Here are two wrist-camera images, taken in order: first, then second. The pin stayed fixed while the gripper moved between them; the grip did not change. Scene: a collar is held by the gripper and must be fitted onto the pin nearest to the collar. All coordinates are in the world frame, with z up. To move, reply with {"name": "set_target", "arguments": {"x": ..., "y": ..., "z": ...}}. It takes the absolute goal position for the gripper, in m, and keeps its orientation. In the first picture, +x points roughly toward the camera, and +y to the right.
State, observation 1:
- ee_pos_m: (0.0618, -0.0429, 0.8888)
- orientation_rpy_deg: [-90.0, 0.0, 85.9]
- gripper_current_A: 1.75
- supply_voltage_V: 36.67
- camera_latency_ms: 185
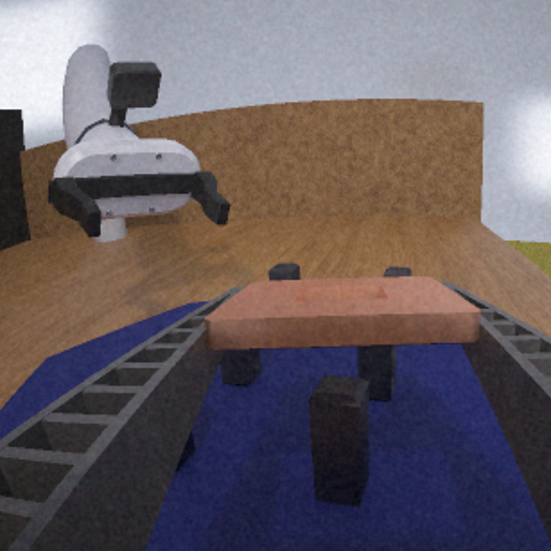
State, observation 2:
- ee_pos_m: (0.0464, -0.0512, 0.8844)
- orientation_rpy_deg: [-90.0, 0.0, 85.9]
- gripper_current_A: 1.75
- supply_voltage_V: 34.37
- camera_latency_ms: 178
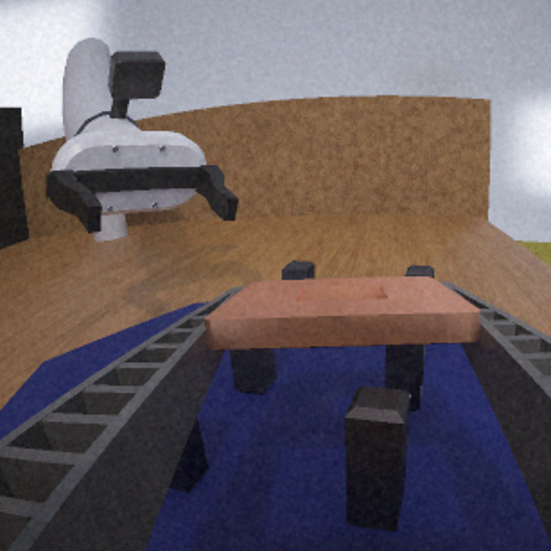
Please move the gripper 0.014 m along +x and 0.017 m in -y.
{"name": "set_target", "arguments": {"x": 0.0604, "y": -0.0682, "z": 0.8844}}

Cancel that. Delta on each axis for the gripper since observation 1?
(-0.0154, -0.0083, -0.0044)
